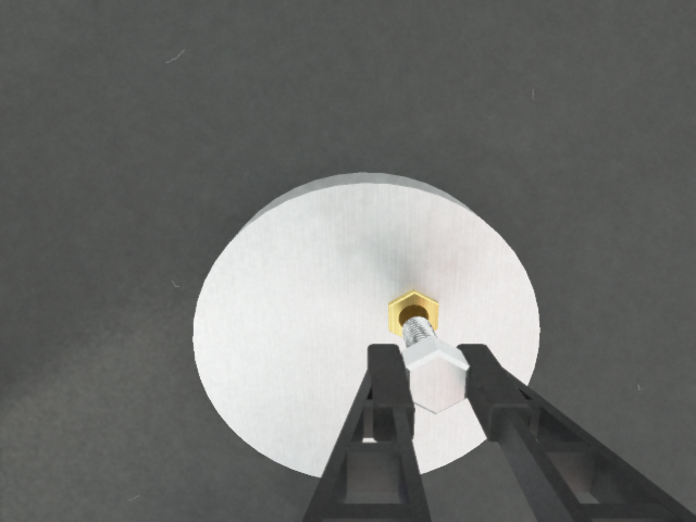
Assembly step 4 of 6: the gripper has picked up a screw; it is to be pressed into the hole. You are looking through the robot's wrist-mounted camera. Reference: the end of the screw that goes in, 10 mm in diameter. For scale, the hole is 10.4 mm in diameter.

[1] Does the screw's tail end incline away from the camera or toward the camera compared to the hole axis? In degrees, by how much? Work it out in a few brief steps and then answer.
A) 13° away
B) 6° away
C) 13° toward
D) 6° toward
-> If it were straight, the screw would be seen about 32° from end-on
It's seen about 26° from end-on
Its tail end leans 32 - 26 = 6° toward the camera, so its leading end points away from the camera
Final answer: D
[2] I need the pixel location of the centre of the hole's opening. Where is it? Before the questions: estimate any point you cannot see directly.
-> (413, 318)
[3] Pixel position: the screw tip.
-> (416, 330)
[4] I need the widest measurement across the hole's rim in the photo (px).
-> 31 px
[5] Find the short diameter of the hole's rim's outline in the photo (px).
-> 27 px
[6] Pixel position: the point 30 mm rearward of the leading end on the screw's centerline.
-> (435, 380)
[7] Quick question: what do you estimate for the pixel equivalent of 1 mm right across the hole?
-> 3.0
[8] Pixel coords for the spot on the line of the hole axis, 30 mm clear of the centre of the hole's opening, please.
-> (430, 372)
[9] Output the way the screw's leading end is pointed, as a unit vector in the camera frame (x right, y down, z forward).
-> [0.00, -0.25, 0.97]
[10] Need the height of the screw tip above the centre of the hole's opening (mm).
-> 7.9 mm
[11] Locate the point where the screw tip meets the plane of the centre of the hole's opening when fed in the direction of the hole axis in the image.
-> (413, 318)
